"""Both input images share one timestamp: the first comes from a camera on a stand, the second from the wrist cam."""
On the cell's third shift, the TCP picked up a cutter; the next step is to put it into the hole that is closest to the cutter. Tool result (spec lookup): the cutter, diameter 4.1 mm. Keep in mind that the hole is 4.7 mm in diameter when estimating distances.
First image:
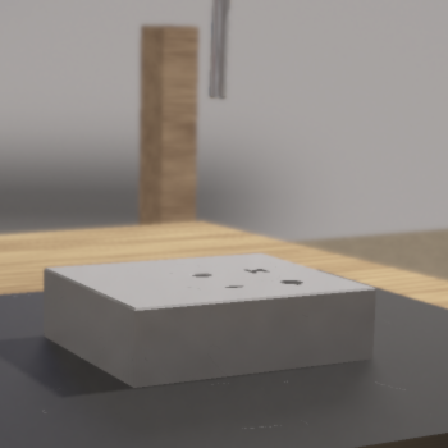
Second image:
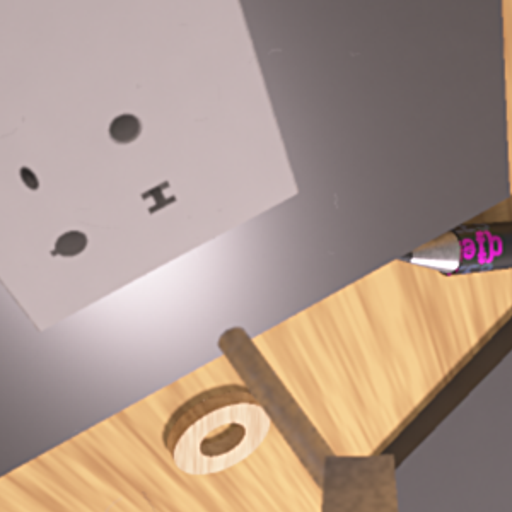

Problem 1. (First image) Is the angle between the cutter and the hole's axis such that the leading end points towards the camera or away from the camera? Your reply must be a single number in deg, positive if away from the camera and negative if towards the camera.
-5
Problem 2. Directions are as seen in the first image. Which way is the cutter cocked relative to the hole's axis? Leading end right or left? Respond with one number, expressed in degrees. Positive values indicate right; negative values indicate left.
-1
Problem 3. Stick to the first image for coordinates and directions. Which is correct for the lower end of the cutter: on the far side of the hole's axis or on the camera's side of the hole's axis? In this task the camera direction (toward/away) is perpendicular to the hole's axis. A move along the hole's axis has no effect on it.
camera's side
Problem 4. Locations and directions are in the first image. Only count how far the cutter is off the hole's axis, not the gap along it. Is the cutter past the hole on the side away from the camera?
No
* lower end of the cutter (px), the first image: (217, 98)
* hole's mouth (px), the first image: (201, 275)
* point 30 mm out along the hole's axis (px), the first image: (203, 143)
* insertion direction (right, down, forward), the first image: [-0.03, 0.98, 0.20]
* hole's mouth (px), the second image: (125, 128)
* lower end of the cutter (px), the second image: (229, 336)
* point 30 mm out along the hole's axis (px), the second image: (210, 265)
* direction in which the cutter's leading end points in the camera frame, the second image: [-0.55, -0.74, 0.38]
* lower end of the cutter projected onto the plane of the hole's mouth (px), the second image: (113, 146)
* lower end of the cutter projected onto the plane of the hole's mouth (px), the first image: (213, 276)
